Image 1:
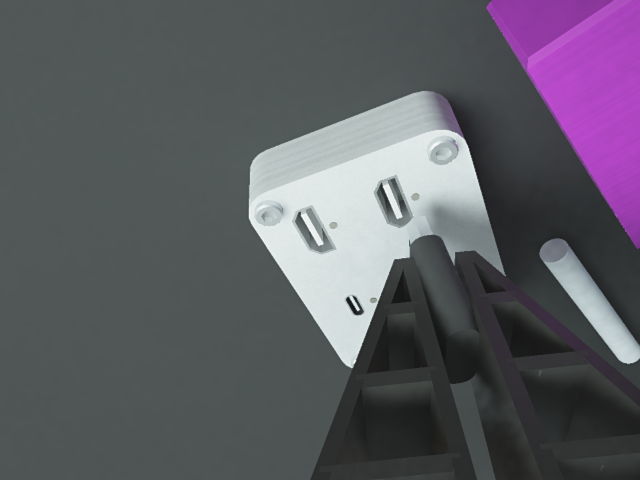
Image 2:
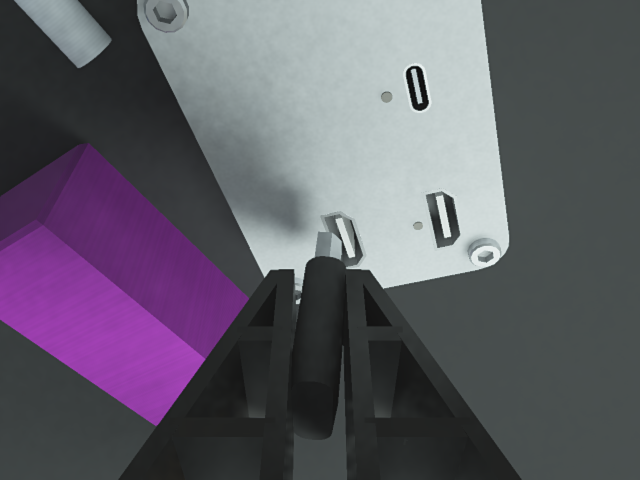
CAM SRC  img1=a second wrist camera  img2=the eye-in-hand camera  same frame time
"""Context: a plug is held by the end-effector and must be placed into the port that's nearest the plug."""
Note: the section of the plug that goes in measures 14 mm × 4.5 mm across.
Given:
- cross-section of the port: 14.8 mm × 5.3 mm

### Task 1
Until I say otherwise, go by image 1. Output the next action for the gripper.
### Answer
Swing the plug's rear end 5° left, pivoting on its tip. Turn it 16° counterclockwise, as seen from its rear end. Move the plug 2.8 mm left and 4.2 mm toward the camera. Then slide it straight in.

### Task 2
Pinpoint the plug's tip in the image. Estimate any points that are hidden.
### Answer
[414, 239]

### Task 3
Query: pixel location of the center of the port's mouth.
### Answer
[393, 204]

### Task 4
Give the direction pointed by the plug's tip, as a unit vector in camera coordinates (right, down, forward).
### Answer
[-0.14, -0.65, 0.75]

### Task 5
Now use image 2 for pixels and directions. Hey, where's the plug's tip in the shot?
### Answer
[329, 258]

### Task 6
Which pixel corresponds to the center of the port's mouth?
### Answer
[345, 240]

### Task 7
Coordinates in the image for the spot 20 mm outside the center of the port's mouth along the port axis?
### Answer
[348, 311]

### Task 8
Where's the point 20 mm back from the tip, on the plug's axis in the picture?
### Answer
[320, 338]

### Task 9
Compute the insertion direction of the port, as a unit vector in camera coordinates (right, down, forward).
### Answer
[0.01, -0.65, 0.76]

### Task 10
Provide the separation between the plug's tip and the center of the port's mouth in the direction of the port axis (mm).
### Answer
9.4

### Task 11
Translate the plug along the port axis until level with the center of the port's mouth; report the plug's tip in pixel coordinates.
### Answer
[329, 227]

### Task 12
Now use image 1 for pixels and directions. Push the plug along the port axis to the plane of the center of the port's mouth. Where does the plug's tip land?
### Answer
[407, 213]
